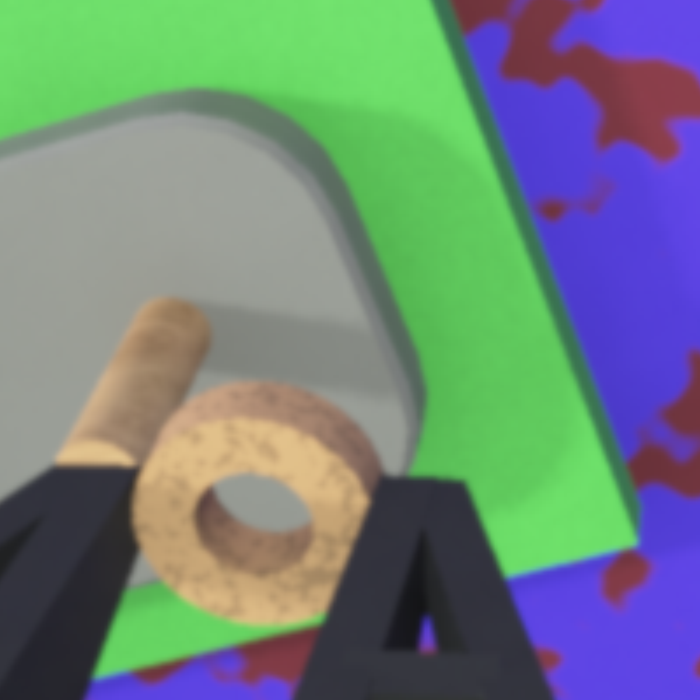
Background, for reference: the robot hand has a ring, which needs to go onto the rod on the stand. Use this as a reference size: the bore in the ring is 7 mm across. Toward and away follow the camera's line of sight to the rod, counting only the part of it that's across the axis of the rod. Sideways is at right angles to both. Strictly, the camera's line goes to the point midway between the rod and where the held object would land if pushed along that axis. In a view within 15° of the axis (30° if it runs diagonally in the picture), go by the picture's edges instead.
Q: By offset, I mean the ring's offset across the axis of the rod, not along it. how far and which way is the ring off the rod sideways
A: 10 mm right
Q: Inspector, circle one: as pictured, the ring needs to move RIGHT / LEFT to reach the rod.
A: Left
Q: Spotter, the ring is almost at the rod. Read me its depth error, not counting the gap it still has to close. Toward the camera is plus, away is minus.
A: +21 mm
